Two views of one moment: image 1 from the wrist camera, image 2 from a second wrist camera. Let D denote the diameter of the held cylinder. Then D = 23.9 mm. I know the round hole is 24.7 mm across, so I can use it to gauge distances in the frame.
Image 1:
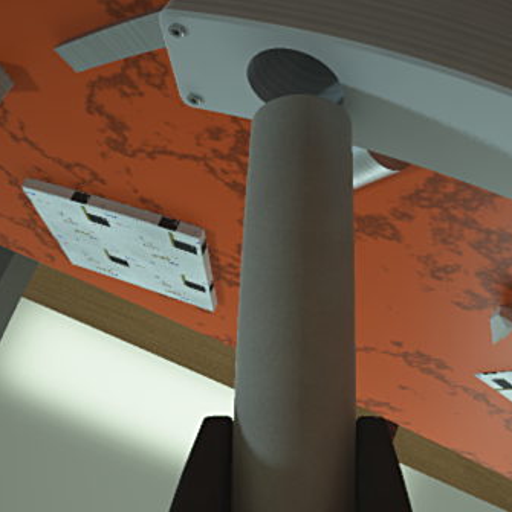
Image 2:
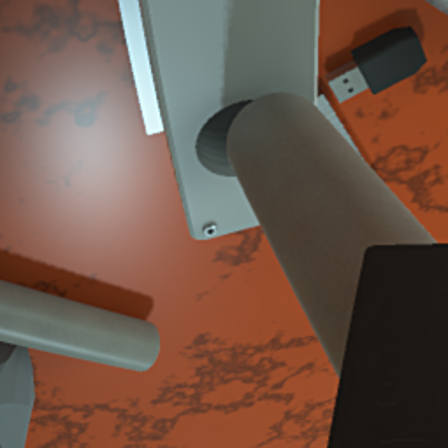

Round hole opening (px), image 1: x=294, y=86
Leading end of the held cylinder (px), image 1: x=301, y=121
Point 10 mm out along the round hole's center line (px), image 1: x=278, y=113
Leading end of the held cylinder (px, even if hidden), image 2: x=275, y=138
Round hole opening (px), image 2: x=245, y=139
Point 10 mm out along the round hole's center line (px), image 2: x=256, y=168
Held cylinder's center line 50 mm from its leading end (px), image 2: x=349, y=248
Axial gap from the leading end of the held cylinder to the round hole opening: 5.8 mm
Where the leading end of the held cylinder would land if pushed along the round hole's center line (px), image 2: x=268, y=122
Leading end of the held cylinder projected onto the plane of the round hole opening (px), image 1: x=310, y=105
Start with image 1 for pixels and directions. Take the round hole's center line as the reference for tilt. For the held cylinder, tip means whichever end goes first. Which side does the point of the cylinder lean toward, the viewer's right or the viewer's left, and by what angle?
The viewer's left, 19°
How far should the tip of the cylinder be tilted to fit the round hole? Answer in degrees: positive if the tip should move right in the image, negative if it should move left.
+19°
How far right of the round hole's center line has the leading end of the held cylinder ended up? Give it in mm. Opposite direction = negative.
5.7
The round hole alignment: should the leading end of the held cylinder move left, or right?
Left
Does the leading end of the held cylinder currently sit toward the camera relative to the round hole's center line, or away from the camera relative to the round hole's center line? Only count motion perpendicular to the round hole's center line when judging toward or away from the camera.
Away
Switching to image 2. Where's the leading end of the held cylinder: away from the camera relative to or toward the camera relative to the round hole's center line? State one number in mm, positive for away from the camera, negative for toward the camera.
-2.6
